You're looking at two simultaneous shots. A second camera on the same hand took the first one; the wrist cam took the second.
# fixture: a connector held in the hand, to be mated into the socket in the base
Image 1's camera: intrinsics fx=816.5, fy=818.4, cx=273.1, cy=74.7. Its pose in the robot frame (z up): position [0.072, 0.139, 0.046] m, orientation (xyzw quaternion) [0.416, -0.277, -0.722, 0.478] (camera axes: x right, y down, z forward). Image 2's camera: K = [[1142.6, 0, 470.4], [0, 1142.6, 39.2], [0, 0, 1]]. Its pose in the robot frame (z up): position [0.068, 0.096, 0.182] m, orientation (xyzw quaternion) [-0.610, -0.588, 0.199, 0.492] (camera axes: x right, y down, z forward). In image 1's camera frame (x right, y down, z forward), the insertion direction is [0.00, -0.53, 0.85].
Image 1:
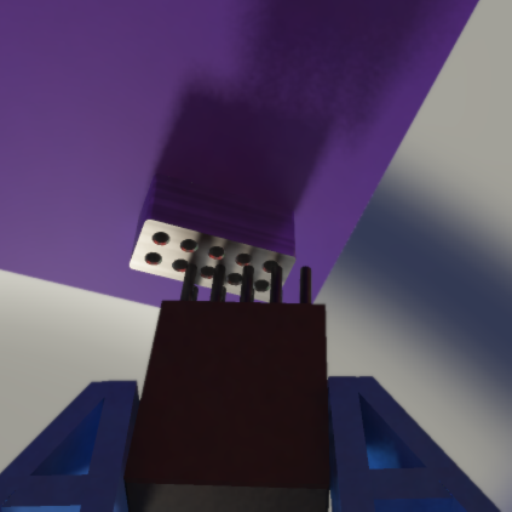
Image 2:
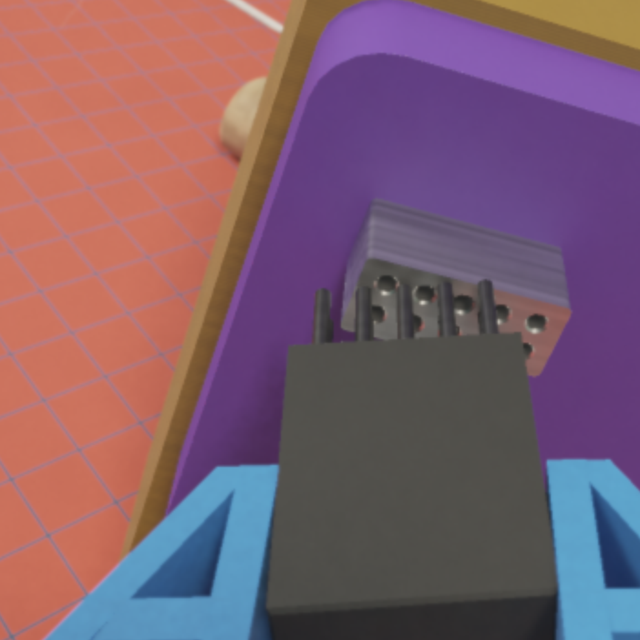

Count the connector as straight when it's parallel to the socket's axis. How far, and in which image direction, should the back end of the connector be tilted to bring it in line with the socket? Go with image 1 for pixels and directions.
3° to the right
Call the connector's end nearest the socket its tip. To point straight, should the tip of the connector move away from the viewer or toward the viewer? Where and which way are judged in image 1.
toward
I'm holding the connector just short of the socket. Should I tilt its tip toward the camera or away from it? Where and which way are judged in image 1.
Toward the camera.
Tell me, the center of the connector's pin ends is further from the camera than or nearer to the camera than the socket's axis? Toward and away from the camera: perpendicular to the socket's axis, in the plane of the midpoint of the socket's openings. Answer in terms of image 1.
Further
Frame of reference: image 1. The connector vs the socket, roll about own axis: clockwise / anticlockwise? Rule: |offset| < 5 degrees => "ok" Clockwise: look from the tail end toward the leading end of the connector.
Anticlockwise
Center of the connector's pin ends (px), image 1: (248, 279)
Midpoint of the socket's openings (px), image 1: (212, 262)
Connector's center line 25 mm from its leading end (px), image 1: (232, 461)
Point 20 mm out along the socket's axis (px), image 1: (200, 405)
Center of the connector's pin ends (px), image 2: (405, 304)
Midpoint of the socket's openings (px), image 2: (456, 319)
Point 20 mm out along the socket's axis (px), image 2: (460, 506)
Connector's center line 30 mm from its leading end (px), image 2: (415, 637)
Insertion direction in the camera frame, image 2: [-0.03, -0.47, 0.88]
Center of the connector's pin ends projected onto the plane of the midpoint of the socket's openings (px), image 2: (405, 299)
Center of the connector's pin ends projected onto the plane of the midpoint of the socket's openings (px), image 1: (248, 276)
